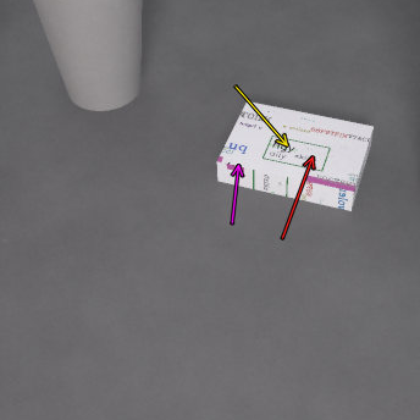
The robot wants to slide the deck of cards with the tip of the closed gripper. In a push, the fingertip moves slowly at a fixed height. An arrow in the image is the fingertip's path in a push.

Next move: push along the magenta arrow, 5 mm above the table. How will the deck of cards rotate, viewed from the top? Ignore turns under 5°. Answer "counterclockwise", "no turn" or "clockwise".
clockwise
